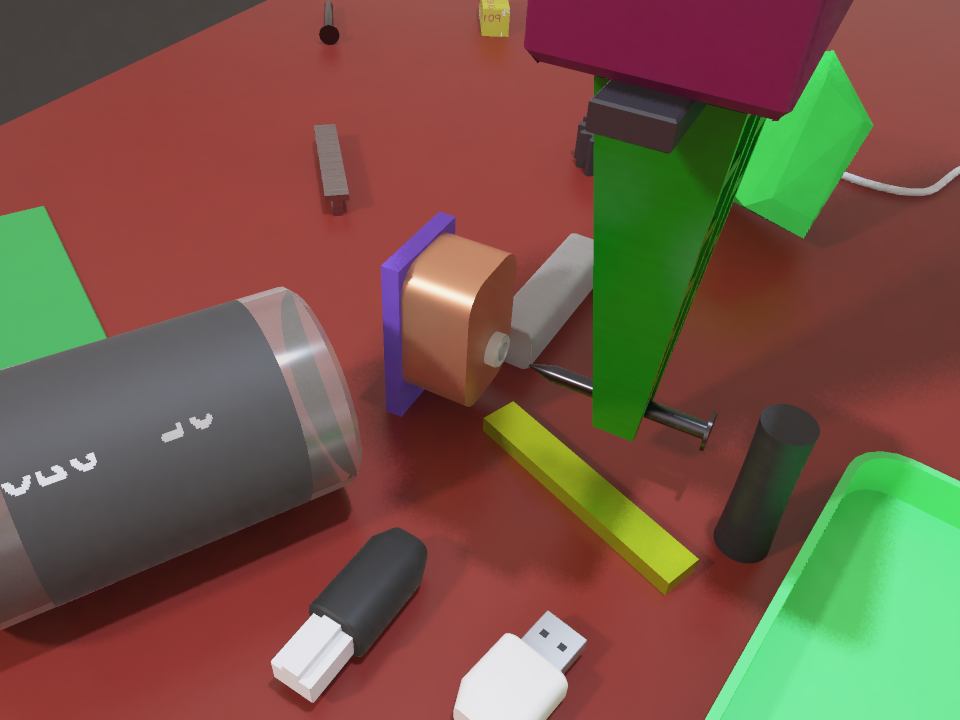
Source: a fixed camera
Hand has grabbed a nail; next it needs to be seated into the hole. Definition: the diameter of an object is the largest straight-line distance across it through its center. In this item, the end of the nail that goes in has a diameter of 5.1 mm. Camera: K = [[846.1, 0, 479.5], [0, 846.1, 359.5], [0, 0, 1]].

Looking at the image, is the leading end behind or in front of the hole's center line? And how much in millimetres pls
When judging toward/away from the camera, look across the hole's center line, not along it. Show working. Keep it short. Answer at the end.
Leading end at (529, 364), hole at (502, 351)
Gap along the axis ≈ 9.5 mm
Pushed straight in, it lands at (500, 353)
Its miss has a component of 1.7 px toward the viewer
Scale that way ≈ 1.0 px/mm
Offset = 1.7 / 1.0 = 1.7 mm
=> in front, 1.7 mm

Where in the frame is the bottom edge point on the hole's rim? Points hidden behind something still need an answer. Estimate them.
(499, 361)

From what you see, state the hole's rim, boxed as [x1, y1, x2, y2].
[498, 342, 507, 361]

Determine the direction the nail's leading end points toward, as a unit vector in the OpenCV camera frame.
[-0.89, -0.34, 0.31]

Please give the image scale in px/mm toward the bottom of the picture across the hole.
3.4

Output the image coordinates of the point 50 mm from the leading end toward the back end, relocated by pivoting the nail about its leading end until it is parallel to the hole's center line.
(695, 427)

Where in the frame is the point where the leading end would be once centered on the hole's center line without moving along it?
(531, 362)
